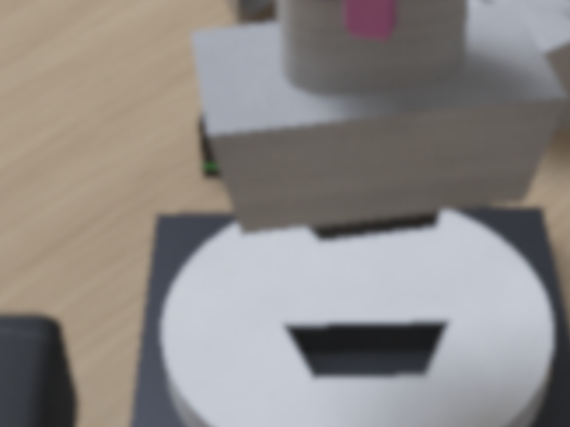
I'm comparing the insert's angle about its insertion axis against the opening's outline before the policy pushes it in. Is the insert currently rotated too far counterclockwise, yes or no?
Yes.

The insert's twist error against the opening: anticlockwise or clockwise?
The twist error is anticlockwise.

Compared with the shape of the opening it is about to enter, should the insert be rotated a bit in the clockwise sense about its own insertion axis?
Yes
